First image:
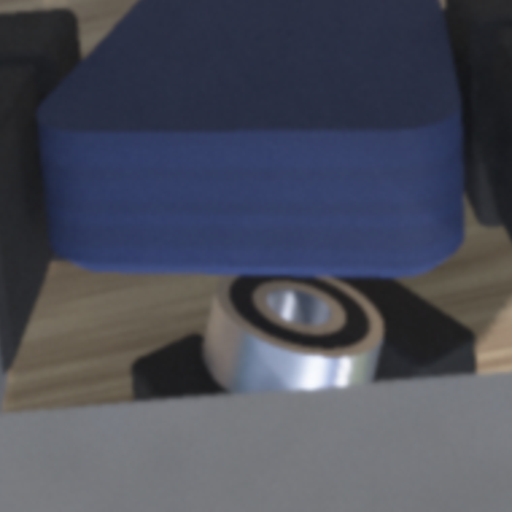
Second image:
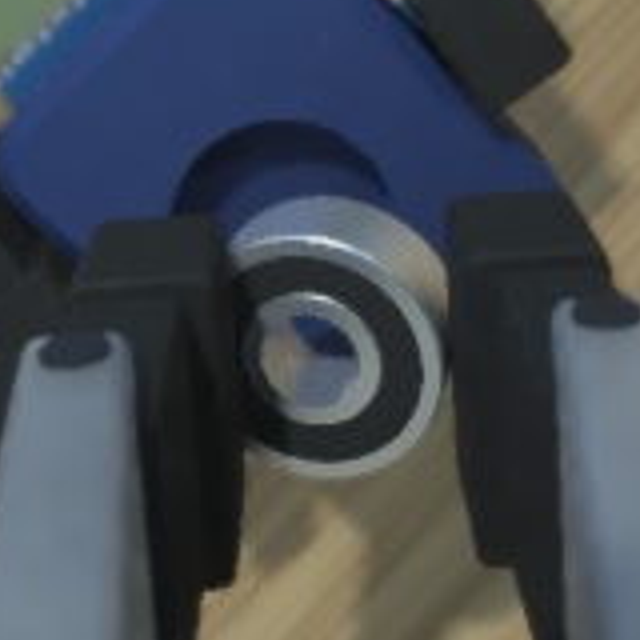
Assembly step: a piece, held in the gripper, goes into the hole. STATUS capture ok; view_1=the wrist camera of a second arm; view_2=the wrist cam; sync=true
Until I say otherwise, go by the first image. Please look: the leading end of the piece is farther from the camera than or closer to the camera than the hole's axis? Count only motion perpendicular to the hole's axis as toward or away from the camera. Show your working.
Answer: The first image: leading end at [299, 306], hole at [257, 155]
The second image: leading end at [335, 314], hole at [283, 230]
Let g be the gap along the axis, d the offset away from the first image's camera, and s the offset to the right in the first image
s ≈ 4.2 mm
In the first image it looks 19.6 mm out along the axis: 0.91 g - 0.42 d + 0.01 s = 19.6
In the second image it looks 7.3 mm out along the axis: 0.34 g + 0.73 d - 0.59 s = 7.3
Solving: g = 22.8 mm, d = 2.8 mm
Final answer: Farther
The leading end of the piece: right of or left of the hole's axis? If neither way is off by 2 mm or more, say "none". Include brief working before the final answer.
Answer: Leading end at [299, 306], hole at [257, 155]
Gap along the axis ≈ 22.9 mm
Pushed straight in, it lands at [289, 144]
Its miss has a component of 32.5 px right
Scale that way ≈ 7.76 px/mm
Offset = 32.5 / 7.76 = 4.2 mm
Final answer: Right
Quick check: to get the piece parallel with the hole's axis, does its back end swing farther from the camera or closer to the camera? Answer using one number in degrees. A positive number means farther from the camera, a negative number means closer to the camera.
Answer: 5
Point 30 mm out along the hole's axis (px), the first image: [271, 371]
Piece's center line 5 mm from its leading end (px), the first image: [291, 342]
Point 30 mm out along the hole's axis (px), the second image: [277, 351]
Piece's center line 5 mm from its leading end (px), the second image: [320, 341]
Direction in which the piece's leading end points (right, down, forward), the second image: [0.23, -0.26, 0.94]
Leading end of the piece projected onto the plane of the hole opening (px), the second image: [330, 228]
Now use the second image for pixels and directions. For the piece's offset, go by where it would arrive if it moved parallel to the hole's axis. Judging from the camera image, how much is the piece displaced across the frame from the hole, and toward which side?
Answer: 5.0 mm toward the right
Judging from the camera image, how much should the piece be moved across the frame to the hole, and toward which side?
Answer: 5.0 mm toward the left
